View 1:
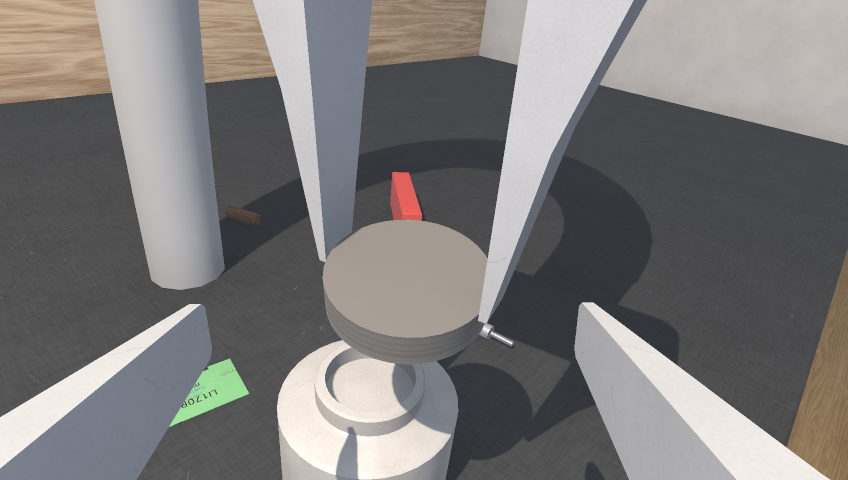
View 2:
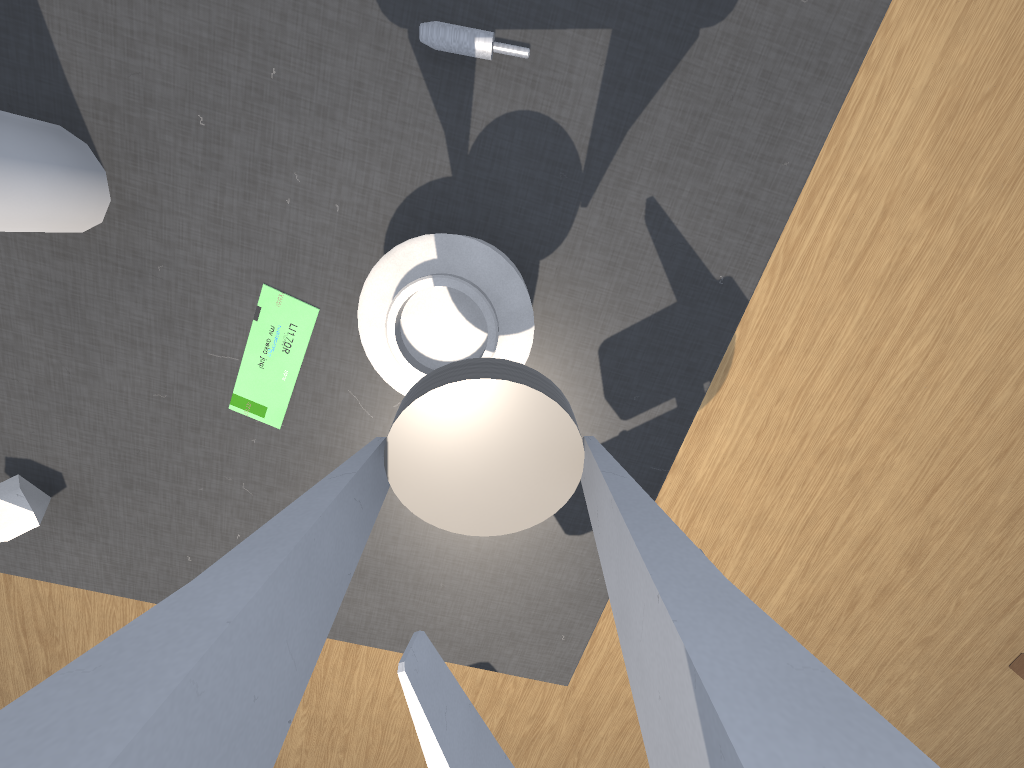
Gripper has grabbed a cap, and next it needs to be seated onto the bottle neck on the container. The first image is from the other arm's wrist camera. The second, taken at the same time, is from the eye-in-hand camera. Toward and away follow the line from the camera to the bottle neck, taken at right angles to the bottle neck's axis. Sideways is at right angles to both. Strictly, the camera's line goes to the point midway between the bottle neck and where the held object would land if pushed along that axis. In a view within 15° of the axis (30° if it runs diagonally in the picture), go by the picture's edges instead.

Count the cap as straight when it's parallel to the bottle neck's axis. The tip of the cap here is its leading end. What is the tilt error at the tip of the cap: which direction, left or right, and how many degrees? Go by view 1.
Right, 2°

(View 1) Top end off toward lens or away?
toward

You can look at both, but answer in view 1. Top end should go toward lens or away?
away

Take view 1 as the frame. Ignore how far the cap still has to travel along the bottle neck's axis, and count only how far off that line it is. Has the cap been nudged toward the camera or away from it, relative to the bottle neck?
Toward it

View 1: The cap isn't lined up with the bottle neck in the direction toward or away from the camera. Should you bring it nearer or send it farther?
Farther

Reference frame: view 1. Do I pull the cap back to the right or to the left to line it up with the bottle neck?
left
